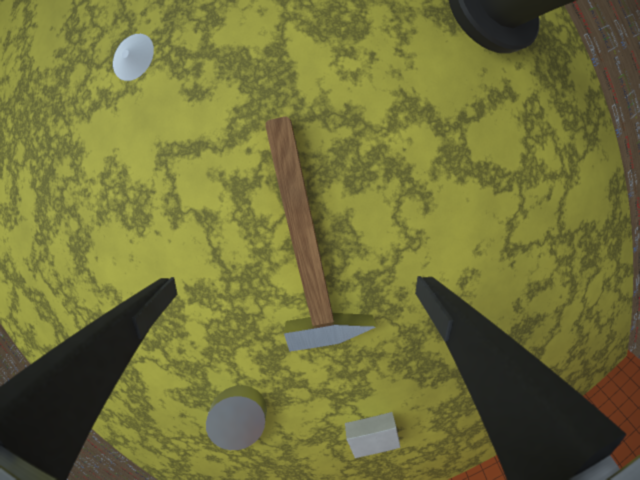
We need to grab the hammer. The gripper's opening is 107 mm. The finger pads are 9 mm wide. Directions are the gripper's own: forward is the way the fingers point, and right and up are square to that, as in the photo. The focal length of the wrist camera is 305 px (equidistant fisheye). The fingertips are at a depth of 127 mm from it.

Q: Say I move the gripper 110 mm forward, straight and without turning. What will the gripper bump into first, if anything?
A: Nothing
